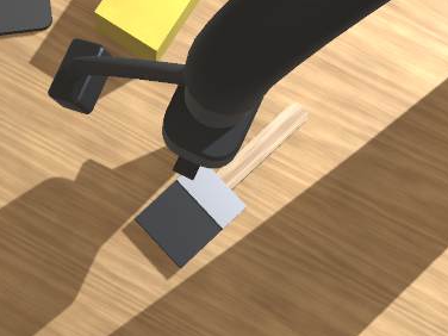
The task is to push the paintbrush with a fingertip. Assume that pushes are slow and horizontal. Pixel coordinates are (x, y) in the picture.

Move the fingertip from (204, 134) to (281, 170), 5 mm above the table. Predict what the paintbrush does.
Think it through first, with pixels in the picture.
In the picture, it goes mostly right.
The center of mass is at (216, 189).
The push's line passes above the center of mass.
Pushing right, above the center of mass, turns it clockwise.
Answer: It slides, and turns clockwise by about 25° (seen from above).
